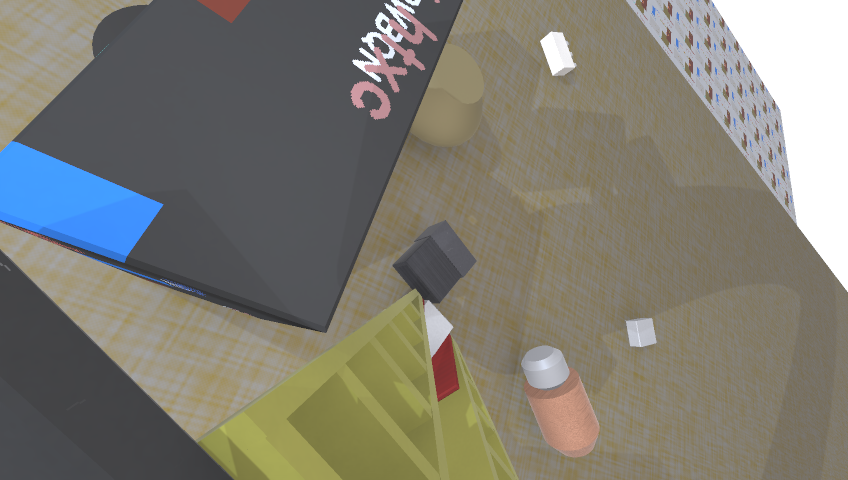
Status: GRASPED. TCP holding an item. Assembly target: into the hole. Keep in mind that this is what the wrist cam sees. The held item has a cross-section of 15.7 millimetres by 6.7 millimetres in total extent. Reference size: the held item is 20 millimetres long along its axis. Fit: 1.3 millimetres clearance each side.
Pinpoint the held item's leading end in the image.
[437, 312]
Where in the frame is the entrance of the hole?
[415, 283]
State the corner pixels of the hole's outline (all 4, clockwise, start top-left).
[395, 267], [406, 264], [435, 300], [423, 301]
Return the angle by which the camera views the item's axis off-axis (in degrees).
71
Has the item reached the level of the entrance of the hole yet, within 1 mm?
Yes
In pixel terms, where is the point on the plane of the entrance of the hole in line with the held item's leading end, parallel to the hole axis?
[438, 311]
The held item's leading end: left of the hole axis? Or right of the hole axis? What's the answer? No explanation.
Right
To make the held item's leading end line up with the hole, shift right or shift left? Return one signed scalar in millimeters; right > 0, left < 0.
-14.0
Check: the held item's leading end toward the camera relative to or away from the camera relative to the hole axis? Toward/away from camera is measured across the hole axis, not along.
Away
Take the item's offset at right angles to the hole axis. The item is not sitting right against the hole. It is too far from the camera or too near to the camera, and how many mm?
Too far from the camera, by 6.1 mm.
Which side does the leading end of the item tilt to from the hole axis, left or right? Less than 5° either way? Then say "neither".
neither
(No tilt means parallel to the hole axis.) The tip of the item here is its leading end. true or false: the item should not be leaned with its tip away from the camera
false
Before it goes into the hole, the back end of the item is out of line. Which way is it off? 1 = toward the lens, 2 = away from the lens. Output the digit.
2
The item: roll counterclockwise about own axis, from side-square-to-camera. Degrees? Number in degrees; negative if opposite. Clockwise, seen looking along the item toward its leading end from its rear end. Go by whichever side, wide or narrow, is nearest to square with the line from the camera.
-26
